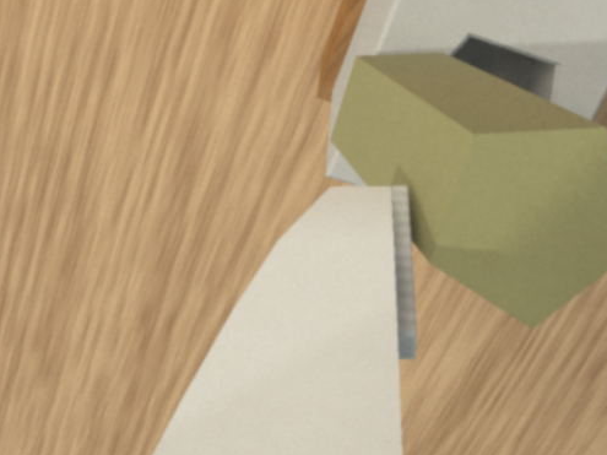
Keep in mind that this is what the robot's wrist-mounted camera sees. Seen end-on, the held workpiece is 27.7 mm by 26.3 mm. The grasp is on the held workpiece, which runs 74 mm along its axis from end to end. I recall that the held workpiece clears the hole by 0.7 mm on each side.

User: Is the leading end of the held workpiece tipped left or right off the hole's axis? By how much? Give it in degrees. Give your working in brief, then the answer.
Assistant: Leading end at (399, 114)
50 mm back along its center line: (477, 175)
If it were straight, that would be at (406, 256)
The difference has a component of 82.1 px right
At about 6.65 px/mm, that's 82.1 / 6.65 = 12.3 mm
Its back end leans asin(12.3 / 50) = 14° that way, so its leading end points left
Answer: 14° left

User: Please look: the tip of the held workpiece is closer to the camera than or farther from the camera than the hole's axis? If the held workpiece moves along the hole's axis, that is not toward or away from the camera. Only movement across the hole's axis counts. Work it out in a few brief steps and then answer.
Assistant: Leading end at (399, 114), hole at (488, 107)
Gap along the axis ≈ 5.8 mm
Pushed straight in, it lands at (398, 101)
Its miss has a component of 19.1 px closer to the camera
Scale that way ≈ 4.49 px/mm
Offset = 19.1 / 4.49 = 4.3 mm
Answer: Closer

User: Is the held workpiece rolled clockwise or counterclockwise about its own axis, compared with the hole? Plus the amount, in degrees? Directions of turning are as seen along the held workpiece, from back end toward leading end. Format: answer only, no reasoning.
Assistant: 19° counterclockwise

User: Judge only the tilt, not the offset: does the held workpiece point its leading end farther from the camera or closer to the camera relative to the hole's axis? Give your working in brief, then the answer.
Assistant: Leading end at (399, 114)
50 mm back along its center line: (477, 175)
If it were straight, that would be at (406, 256)
The difference has a component of 61.0 px closer to the camera
At about 5.61 px/mm, that's 61.0 / 5.61 = 10.9 mm
Its back end leans asin(10.9 / 50) = 13° that way, so its leading end points farther from the camera
Answer: Farther
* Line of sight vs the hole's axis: 26°
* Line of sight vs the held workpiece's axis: 17°
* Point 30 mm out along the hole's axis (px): (504, 181)
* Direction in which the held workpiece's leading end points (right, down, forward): [-0.16, -0.27, 0.95]
